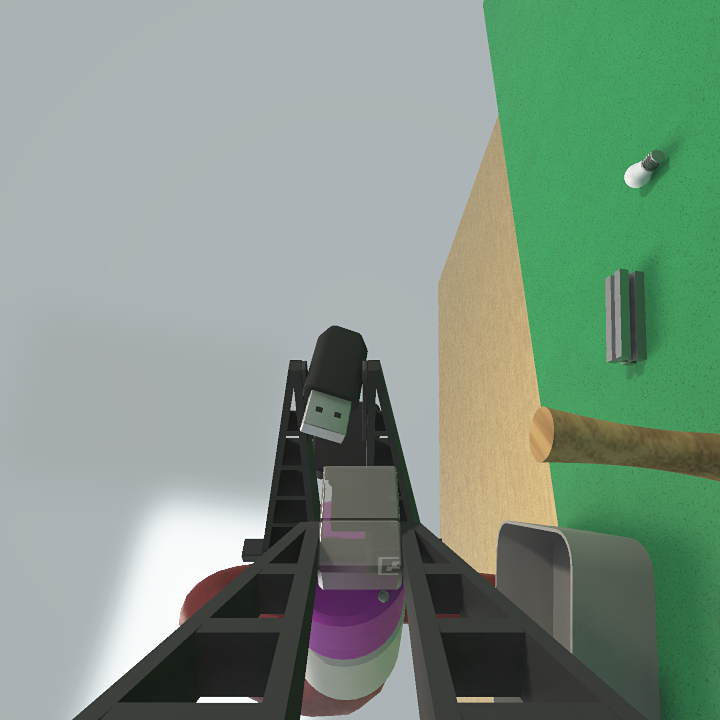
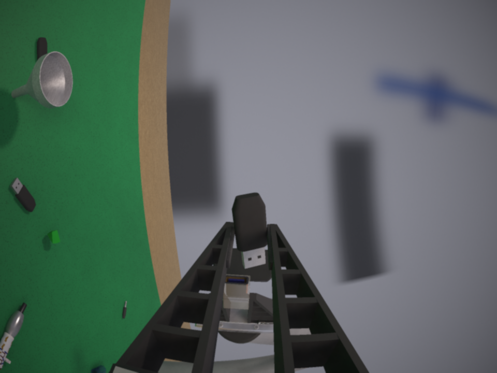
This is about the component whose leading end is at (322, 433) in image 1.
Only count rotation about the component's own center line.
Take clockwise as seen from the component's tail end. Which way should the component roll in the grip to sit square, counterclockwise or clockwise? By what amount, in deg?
17.9° clockwise
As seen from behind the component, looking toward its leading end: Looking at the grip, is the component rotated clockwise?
No
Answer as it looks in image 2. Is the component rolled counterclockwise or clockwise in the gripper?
Counterclockwise
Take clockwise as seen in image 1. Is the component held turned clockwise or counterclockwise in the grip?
Clockwise
